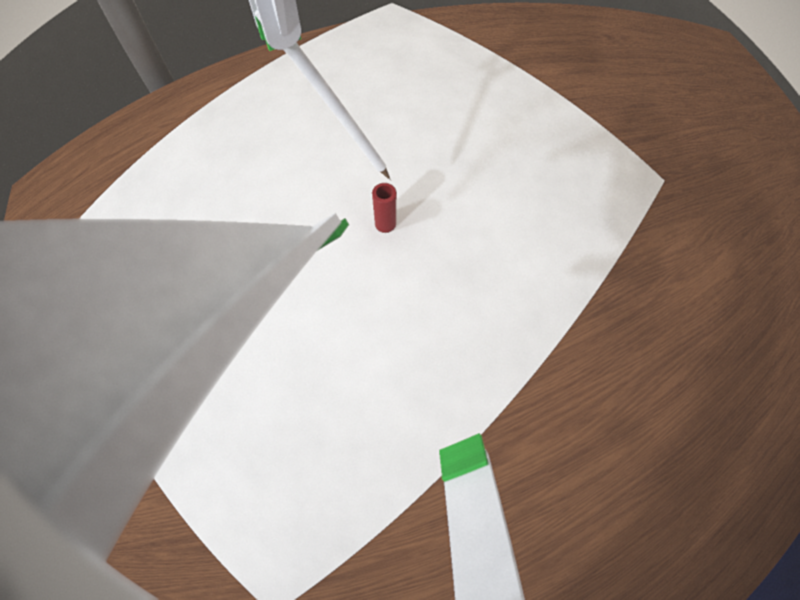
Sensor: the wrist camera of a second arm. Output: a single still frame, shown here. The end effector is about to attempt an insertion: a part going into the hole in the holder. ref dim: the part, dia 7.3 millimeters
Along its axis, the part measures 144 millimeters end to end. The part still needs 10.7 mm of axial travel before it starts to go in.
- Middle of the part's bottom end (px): (391, 180)
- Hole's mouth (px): (384, 192)
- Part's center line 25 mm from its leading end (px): (374, 157)
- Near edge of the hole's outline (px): (384, 199)
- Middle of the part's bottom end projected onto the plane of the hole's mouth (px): (391, 189)
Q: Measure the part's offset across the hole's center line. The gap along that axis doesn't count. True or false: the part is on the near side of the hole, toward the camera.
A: False
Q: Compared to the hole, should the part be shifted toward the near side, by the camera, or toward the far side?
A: Toward the near side, 2 mm.
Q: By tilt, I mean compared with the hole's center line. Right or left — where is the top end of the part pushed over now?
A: It is pushed over to the left.
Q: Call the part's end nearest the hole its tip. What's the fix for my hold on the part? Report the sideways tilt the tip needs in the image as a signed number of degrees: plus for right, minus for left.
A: -25°
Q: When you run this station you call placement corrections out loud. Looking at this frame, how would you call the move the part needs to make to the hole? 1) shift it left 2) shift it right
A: 1
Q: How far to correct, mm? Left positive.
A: 5 mm
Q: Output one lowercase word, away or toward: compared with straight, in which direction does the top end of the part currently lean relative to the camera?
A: away
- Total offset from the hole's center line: 5 mm
